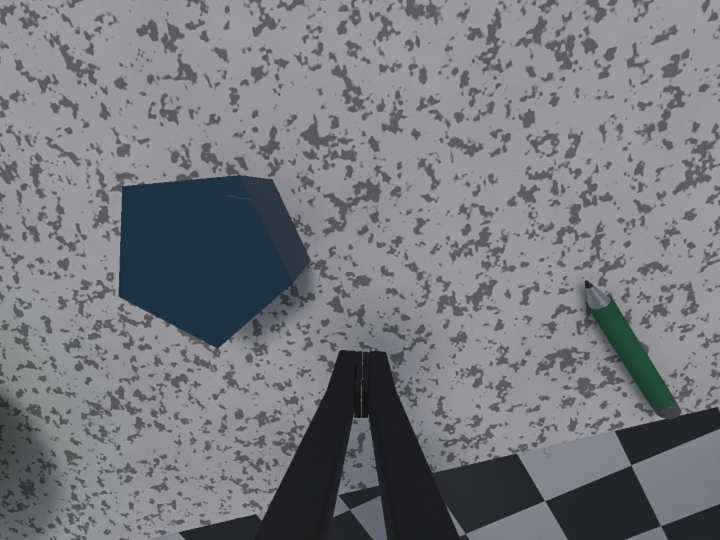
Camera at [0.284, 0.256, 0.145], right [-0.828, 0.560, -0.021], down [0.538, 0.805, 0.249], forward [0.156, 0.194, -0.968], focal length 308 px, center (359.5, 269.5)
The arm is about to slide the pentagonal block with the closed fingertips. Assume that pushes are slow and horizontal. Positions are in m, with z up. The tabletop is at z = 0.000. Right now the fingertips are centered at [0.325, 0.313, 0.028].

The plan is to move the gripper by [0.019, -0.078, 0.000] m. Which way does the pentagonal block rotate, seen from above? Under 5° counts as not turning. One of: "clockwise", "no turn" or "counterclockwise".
counterclockwise

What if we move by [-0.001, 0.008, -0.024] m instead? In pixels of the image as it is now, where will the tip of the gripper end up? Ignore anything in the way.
[373, 348]

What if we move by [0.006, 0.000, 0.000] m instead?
[351, 369]

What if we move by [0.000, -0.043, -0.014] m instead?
[308, 272]

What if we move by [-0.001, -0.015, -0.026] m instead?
[348, 310]
